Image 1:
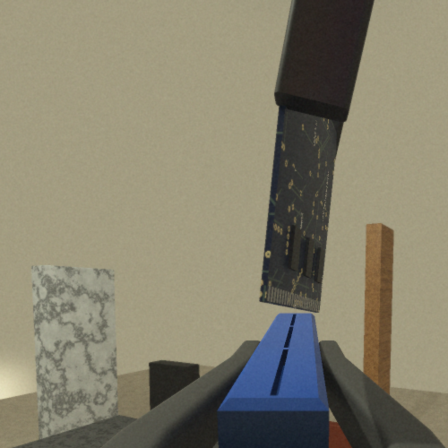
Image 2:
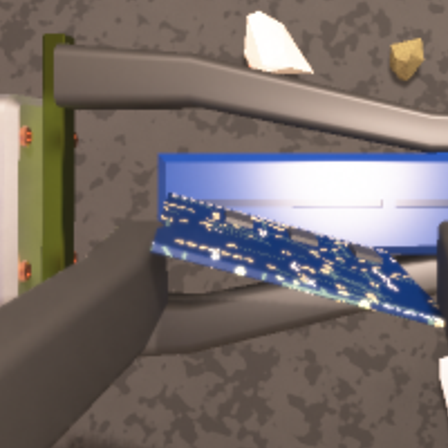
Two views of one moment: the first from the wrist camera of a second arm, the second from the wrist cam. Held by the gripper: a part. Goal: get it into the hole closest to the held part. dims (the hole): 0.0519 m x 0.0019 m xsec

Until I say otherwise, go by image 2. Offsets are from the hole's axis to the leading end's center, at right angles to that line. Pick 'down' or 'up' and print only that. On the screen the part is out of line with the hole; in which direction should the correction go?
up

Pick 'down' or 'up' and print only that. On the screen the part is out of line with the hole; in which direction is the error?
down

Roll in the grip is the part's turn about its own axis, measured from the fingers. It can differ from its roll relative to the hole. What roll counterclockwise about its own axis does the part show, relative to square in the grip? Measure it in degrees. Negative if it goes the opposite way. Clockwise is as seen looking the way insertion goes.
-16.5

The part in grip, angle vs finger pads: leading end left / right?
left

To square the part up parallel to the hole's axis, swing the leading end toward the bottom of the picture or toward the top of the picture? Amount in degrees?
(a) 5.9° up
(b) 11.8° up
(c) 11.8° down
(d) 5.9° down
d

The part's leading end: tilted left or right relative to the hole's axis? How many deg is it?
7.8° left

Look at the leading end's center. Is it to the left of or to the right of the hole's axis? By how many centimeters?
0.15 cm right

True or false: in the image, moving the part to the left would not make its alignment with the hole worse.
True

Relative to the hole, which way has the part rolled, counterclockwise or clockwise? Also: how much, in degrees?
16.1° clockwise

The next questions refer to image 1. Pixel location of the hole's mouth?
(281, 367)

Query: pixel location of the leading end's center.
(295, 308)

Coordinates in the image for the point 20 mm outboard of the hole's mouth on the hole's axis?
(280, 300)

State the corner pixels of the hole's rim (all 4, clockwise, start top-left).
(283, 349), (288, 349), (278, 395), (269, 395)

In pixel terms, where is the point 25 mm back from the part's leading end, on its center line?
(304, 223)

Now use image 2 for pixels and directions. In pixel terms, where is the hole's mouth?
(276, 203)

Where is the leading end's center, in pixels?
(278, 225)

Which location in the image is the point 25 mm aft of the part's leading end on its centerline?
(286, 245)

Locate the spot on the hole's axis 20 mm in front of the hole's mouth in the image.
(270, 206)

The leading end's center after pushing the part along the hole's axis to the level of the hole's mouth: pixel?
(282, 221)

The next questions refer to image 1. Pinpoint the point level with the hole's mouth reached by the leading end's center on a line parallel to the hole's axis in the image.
(295, 366)

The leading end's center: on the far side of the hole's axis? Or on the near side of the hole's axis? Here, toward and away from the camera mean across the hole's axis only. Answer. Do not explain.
far side

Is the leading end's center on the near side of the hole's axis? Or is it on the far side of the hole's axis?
far side
